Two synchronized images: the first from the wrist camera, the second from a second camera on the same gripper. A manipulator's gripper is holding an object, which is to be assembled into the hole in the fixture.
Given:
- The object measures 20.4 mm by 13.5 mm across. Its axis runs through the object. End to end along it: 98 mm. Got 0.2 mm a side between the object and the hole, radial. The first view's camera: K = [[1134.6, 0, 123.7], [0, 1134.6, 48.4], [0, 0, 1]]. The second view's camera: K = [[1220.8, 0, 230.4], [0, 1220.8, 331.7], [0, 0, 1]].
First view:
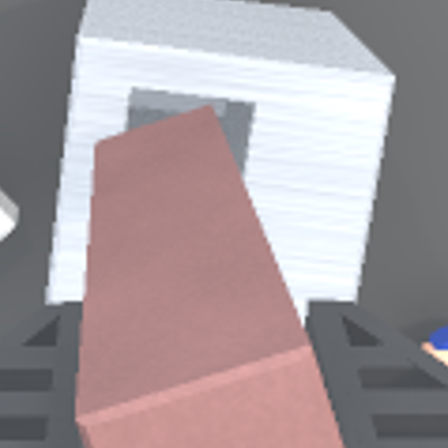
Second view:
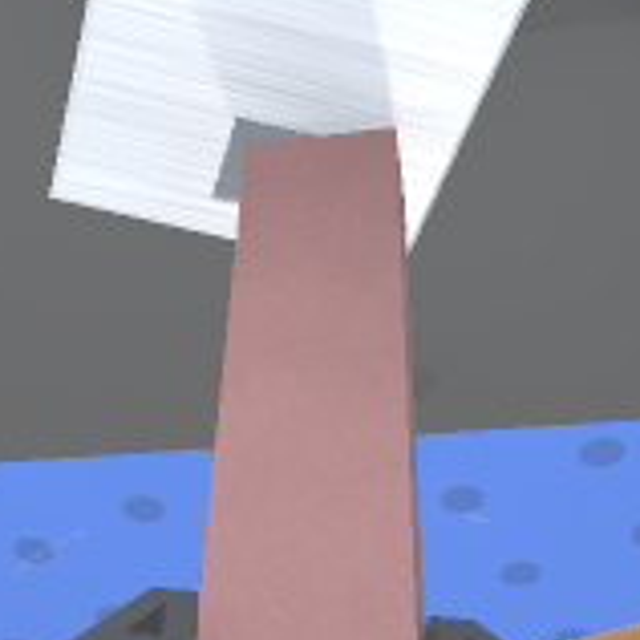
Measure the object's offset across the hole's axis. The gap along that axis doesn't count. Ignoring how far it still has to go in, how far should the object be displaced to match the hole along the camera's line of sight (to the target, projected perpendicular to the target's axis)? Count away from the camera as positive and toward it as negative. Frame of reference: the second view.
+2.5 mm
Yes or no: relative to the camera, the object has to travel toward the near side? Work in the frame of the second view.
No
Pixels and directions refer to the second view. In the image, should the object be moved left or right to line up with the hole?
Left
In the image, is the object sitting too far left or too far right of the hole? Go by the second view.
Right
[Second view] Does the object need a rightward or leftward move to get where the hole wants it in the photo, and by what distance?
Leftward, 4.2 mm
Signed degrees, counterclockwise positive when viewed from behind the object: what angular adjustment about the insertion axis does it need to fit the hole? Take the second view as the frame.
-25
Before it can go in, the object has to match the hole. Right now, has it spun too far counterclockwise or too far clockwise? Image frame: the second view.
counterclockwise
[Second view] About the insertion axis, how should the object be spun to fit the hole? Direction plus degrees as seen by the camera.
CW 25°
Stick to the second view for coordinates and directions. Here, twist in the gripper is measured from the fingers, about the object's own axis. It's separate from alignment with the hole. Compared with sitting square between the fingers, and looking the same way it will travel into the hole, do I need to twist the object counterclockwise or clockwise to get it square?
clockwise
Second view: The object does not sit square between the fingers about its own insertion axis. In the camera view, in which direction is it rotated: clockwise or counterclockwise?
Counterclockwise
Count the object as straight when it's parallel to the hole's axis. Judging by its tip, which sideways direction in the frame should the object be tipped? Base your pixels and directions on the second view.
Left
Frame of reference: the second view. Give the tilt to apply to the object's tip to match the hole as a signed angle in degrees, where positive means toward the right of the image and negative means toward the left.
-2°
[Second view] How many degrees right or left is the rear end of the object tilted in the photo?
2° left.
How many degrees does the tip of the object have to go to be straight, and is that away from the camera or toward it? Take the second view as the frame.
2°, away from the camera
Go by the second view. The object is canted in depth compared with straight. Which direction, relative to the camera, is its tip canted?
Toward the camera
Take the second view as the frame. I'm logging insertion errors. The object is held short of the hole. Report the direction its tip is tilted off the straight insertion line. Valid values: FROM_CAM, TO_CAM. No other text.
TO_CAM
